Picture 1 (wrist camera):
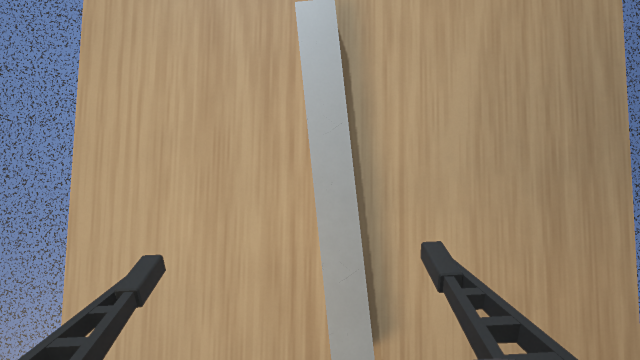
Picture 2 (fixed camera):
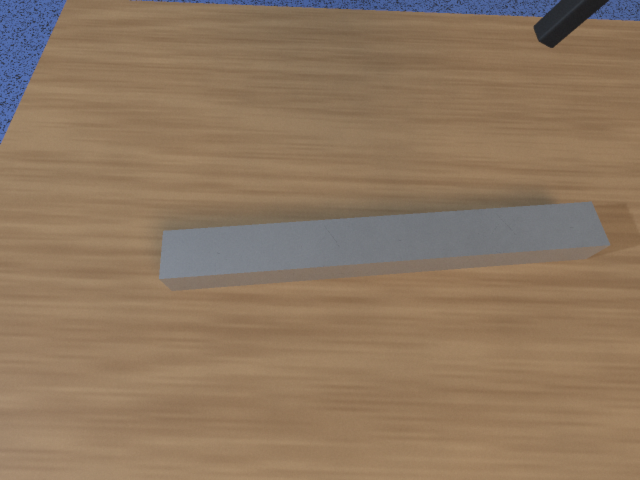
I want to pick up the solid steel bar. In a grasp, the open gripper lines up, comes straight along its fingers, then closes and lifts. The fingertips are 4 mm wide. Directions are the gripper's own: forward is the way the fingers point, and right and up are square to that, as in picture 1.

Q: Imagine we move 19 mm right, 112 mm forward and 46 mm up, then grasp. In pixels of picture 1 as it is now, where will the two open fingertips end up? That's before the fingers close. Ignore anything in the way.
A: (253, 90) and (403, 83)

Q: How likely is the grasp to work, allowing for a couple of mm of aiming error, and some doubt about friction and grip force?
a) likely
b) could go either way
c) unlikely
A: c
